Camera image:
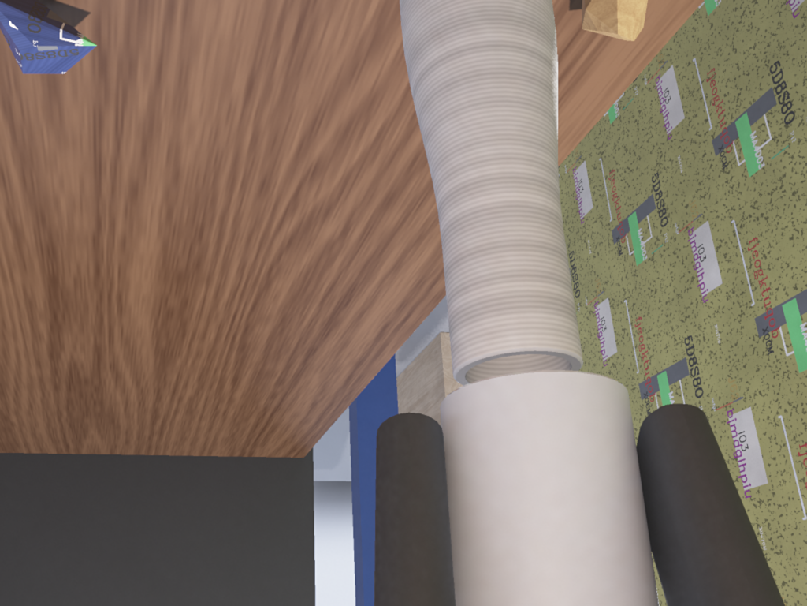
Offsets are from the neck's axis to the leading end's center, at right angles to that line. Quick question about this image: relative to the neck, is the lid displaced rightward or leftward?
It's displaced rightward.
